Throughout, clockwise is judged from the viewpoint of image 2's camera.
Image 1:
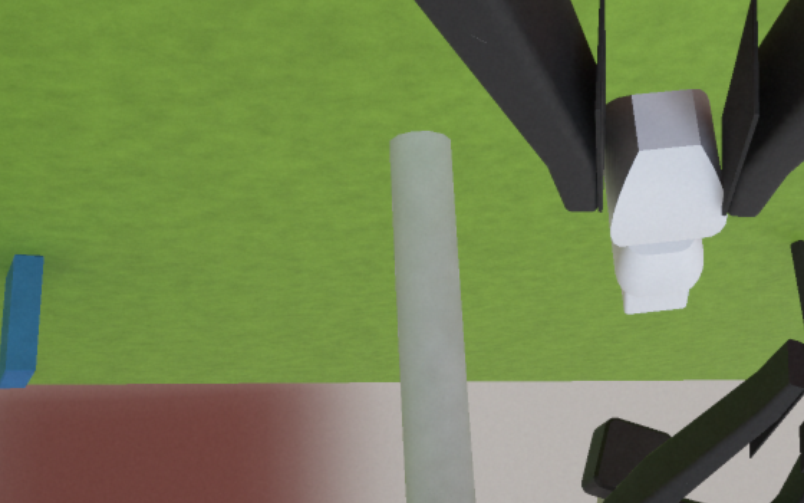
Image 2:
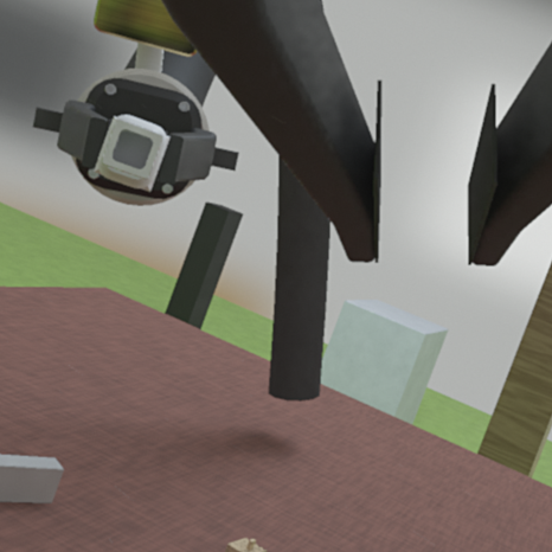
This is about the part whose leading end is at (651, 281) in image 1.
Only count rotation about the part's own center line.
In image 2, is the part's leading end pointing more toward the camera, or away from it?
Toward
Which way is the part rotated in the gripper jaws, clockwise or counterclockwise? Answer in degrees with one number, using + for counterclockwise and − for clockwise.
-8
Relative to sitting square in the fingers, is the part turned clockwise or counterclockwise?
Clockwise
